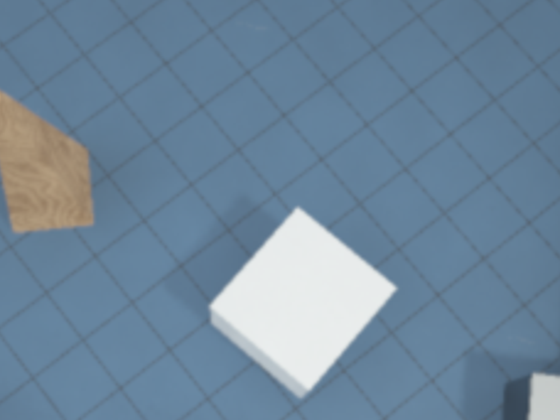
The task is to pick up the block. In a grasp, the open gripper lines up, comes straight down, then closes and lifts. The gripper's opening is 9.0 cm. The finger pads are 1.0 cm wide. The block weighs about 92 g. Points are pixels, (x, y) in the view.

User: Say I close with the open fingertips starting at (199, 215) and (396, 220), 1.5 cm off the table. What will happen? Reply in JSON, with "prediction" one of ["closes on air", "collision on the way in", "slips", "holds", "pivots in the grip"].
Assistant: {"prediction": "slips"}
